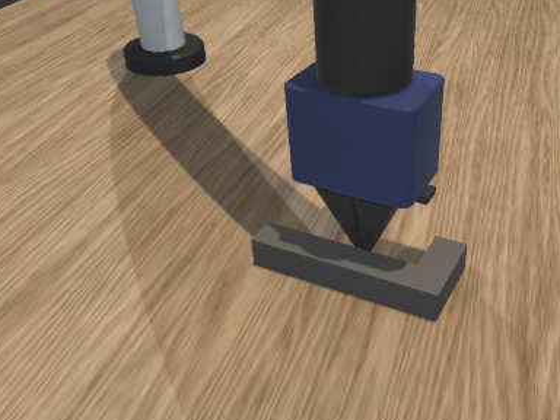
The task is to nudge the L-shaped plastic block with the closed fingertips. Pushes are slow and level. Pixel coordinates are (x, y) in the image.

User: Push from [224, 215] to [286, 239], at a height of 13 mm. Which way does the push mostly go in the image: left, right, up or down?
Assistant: right

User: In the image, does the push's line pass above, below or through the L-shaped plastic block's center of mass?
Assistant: Through it

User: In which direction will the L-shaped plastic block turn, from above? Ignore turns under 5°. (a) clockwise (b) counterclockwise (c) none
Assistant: c
